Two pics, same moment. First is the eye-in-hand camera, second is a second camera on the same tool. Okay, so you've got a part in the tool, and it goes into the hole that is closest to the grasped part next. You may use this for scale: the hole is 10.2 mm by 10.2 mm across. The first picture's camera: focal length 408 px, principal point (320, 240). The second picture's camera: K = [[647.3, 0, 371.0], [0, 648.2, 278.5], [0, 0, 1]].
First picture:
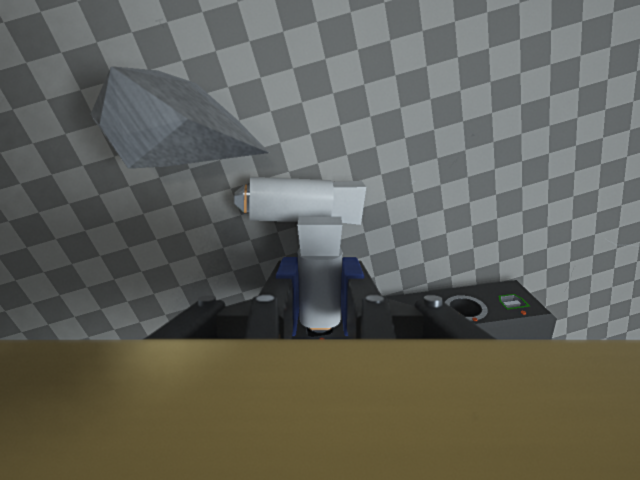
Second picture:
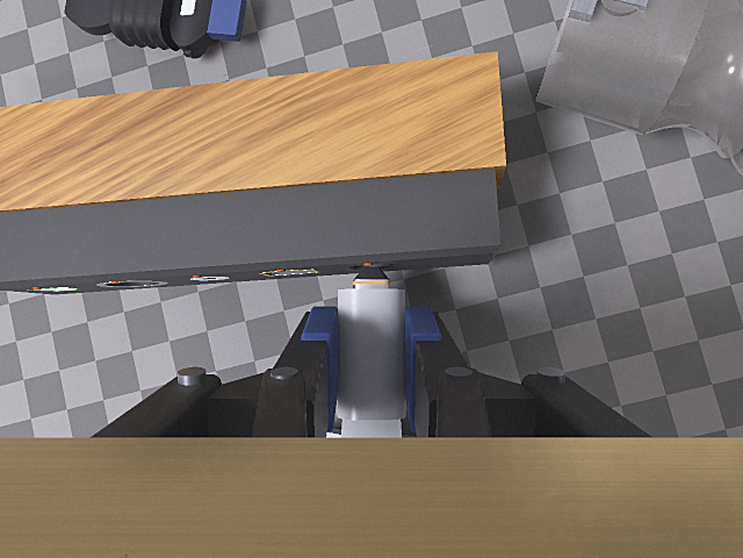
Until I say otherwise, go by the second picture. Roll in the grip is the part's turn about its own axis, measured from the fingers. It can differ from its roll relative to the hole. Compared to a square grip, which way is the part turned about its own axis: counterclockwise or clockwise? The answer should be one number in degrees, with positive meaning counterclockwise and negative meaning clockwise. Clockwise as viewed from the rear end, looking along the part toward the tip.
0
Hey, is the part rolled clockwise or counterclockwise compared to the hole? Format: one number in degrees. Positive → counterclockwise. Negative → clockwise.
-8
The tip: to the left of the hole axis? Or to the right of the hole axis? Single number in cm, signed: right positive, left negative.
-0.04
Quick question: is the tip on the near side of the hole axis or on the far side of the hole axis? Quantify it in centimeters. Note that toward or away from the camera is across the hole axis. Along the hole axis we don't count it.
Near side, 0.19 cm
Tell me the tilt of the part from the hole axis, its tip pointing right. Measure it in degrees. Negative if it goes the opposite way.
3
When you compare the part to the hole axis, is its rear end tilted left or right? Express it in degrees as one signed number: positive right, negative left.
-3
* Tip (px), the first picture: (319, 329)
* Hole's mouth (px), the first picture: (319, 327)
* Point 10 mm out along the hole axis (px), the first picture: (317, 307)
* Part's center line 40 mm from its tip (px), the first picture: (319, 241)
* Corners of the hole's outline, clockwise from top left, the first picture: (305, 320), (329, 317), (333, 333), (308, 336)
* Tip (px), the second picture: (371, 267)
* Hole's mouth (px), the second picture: (373, 266)
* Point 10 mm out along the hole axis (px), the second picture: (375, 307)
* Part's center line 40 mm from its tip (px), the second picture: (371, 433)
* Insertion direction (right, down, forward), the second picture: [-0.06, -0.99, 0.08]
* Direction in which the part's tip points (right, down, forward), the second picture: [0.00, -1.00, 0.07]
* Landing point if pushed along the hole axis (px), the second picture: (371, 266)
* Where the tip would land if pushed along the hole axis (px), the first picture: (320, 329)
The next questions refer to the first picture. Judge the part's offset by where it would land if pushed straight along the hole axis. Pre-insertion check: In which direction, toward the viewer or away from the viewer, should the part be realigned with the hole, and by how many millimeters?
Away from the viewer, 1.9 mm
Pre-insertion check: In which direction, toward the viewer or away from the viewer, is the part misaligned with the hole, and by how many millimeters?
Toward the viewer, 1.9 mm
